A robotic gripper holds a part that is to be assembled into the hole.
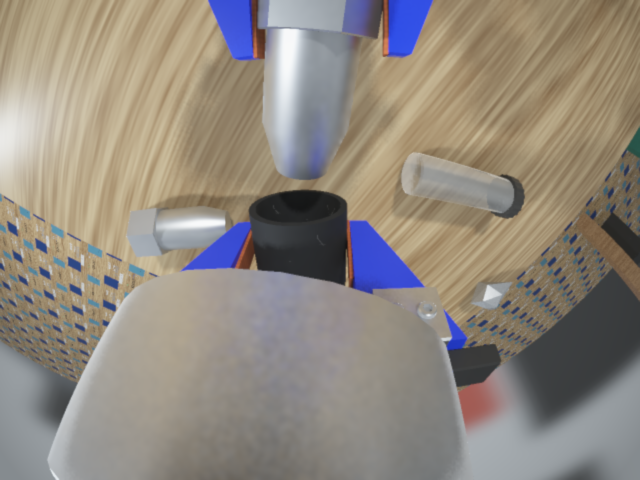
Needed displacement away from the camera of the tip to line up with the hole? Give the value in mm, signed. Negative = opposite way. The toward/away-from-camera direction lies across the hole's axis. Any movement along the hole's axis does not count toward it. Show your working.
Tip at [301, 167], hole at [297, 204]
Gap along the axis ≈ 13.1 mm
Pushed straight in, it lands at [303, 202]
Its miss has a component of 1.9 px farther from the camera
Scale that way ≈ 0.98 px/mm
Offset = 1.9 / 0.98 = 1.9 mm
Answer: -1.9
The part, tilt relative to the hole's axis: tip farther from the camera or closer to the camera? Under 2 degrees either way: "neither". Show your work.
If it were straight, the part would be seen about 77° from end-on
It's seen about 63° from end-on
Its rear end leans 77 - 63 = 14° closer to the camera, so its tip points farther from the camera
Answer: farther
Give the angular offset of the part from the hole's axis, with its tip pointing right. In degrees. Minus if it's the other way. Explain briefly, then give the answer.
Tip at [301, 167]
50 mm back along its center line: [316, 17]
If it were straight, that would be at [296, 23]
The difference has a component of 18.4 px right
At about 3.33 px/mm, that's 18.4 / 3.33 = 5.5 mm
Its rear end leans asin(5.5 / 50) = 6° that way, so its tip points left
Answer: -6
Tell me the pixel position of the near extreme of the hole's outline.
[298, 222]
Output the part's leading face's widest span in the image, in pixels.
51 px
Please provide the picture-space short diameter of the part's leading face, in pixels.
23 px
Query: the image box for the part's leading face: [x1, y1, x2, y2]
[276, 156, 327, 180]
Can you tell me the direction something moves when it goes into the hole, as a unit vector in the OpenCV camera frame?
[0.03, 0.89, 0.46]
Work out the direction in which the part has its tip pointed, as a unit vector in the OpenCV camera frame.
[-0.10, 0.75, 0.65]
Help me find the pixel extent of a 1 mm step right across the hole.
2.8
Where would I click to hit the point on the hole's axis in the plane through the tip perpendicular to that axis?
[295, 168]
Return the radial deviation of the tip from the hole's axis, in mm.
2.8 mm
